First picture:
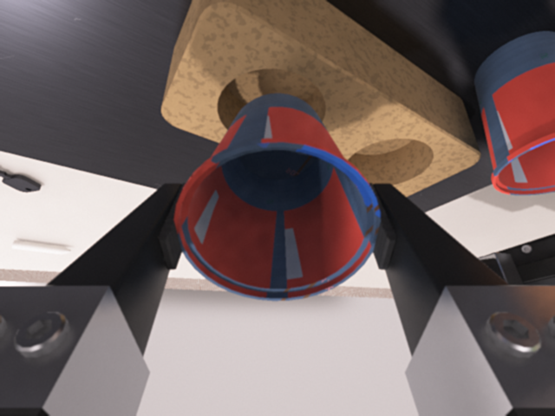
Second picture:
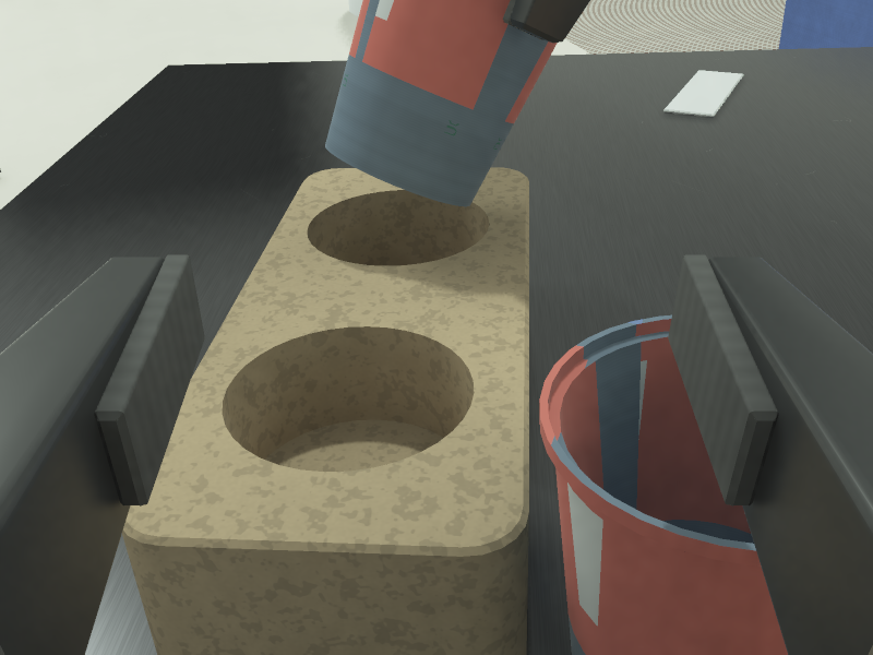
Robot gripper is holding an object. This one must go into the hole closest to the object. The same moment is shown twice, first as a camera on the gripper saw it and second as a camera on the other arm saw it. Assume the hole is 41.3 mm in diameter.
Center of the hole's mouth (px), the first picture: (271, 113)
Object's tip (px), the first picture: (277, 140)
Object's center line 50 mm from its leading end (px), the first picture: (277, 227)
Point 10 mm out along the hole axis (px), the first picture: (271, 134)
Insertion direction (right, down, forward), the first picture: [0.00, -0.90, 0.44]
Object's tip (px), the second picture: (398, 174)
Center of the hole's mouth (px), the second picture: (398, 224)
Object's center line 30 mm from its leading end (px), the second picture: (451, 40)
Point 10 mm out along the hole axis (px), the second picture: (395, 183)
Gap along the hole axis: 12.8 mm
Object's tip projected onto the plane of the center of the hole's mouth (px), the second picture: (402, 228)
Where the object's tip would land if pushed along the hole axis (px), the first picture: (277, 113)
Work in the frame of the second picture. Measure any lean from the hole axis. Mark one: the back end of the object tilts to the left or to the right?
right
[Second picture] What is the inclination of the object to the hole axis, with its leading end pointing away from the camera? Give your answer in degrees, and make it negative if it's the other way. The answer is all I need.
-12.1
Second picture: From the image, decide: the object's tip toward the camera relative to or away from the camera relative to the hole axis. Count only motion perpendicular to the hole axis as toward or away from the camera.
Toward
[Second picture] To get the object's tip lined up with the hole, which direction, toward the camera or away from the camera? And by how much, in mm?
Away, 2.1 mm
